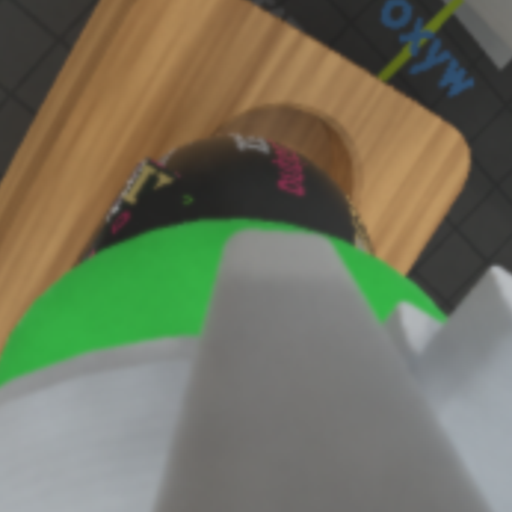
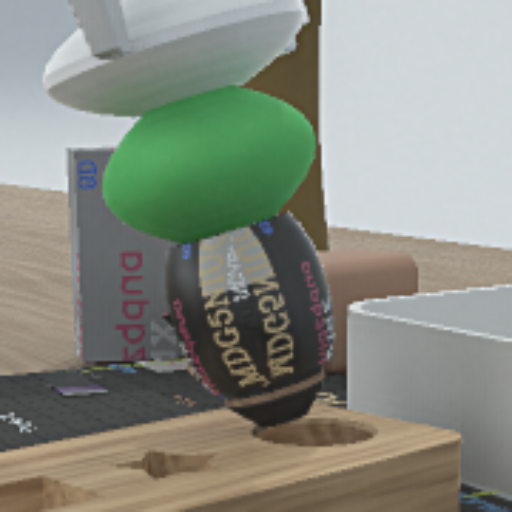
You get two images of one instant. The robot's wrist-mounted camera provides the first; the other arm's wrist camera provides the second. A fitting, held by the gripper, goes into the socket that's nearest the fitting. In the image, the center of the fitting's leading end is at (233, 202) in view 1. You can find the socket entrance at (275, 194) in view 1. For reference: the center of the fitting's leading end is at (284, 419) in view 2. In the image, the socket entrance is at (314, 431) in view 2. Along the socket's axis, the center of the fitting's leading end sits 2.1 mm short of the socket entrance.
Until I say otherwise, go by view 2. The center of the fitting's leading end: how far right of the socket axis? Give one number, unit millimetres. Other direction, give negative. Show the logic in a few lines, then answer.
Tip at (284, 419), socket at (314, 431)
Gap along the axis ≈ 2.1 mm
Pushed straight in, it lands at (284, 429)
Its miss has a component of 30.1 px left
Scale that way ≈ 5.01 px/mm
Offset = 30.1 / 5.01 = 6.0 mm
=> -6.0
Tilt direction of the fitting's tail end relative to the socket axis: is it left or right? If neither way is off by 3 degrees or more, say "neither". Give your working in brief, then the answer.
Tip at (284, 419)
50 mm back along its center line: (211, 172)
If it were straight, that would be at (283, 161)
The difference has a component of 73.2 px left
At about 5.23 px/mm, that's 73.2 / 5.23 = 14.0 mm
Its tail end leans asin(14.0 / 50) = 16° that way, so its tip points right
=> Left
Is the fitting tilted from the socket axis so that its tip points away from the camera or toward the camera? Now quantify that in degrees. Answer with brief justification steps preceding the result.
If it were straight, the fitting would be seen about 78° from end-on
It's seen about 81° from end-on
Its tail end leans 81 - 78 = 3° away from the camera, so its tip points toward the camera
=> Toward, 3 degrees
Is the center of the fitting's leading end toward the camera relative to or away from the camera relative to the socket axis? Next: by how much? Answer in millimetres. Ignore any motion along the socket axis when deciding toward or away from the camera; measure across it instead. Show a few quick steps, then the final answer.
View 2: tip at (284, 419), socket at (314, 431)
View 1: tip at (233, 202), socket at (275, 194)
Let g be the gap along the axis, d the offset away from view 2's camera, and s the offset to the right in view 2
s ≈ -6.0 mm
In view 2 it looks 2.4 mm out along the axis: 0.97 g + 0.22 d = 2.4
In view 1 it looks -2.7 mm out along the axis: 0.49 g - 0.79 d + 0.37 s = -2.7
Solving: g = 2.0 mm, d = 1.9 mm
=> Away, 1.9 mm
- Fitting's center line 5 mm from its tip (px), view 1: (233, 219)
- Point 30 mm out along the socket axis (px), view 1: (364, 299)
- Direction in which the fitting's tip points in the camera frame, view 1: [0.00, -0.51, 0.86]
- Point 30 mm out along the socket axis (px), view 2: (315, 279)
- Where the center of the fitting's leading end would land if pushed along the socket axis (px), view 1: (229, 196)
